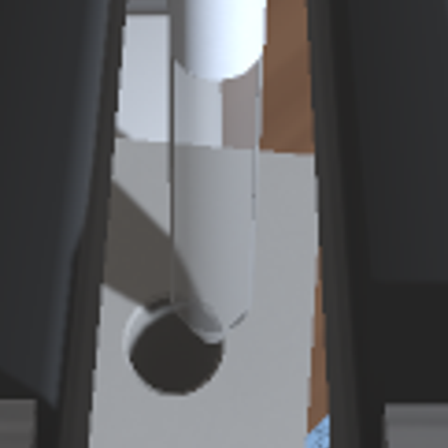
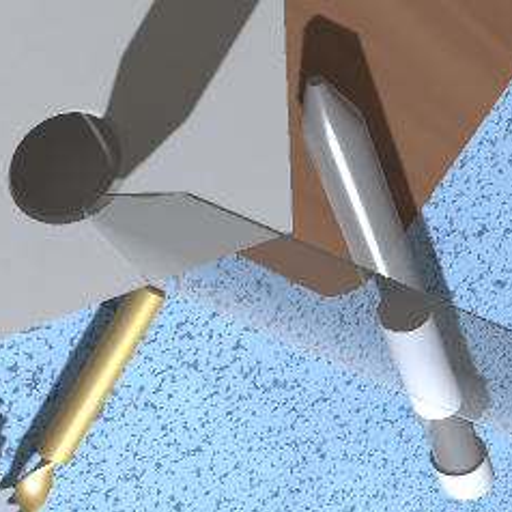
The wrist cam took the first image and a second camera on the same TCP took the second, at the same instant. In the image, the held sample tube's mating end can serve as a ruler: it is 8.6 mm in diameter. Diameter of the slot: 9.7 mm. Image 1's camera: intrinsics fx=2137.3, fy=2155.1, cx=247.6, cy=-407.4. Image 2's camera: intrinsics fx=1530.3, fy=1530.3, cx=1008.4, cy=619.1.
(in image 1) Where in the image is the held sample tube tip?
[211, 334]

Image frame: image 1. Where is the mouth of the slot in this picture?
[173, 343]

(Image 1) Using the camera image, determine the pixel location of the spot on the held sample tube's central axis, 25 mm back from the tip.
[213, 196]

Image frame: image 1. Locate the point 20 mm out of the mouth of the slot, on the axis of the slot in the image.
[174, 290]

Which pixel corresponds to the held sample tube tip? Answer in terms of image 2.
[92, 205]

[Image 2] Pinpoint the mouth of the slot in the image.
[71, 168]

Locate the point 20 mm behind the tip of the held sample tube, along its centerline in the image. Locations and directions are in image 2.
[302, 295]

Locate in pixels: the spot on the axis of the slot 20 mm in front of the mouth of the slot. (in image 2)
[234, 294]

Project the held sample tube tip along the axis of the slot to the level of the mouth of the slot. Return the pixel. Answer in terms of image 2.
[88, 203]

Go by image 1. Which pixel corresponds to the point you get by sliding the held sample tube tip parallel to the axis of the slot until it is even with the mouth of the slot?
[211, 335]

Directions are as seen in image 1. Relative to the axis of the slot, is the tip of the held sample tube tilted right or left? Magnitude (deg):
right, 1°

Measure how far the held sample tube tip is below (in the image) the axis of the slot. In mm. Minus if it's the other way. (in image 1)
-0.8

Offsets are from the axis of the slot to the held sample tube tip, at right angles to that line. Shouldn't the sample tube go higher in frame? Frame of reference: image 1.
No

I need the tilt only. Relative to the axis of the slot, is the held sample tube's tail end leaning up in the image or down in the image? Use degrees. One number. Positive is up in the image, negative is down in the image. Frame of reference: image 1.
16

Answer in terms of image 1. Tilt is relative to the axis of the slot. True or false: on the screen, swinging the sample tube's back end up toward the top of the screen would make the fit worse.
True

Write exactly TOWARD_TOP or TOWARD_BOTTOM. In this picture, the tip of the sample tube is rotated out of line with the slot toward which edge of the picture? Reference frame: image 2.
TOWARD_BOTTOM

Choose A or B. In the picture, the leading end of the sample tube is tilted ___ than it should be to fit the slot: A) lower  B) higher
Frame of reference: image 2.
A
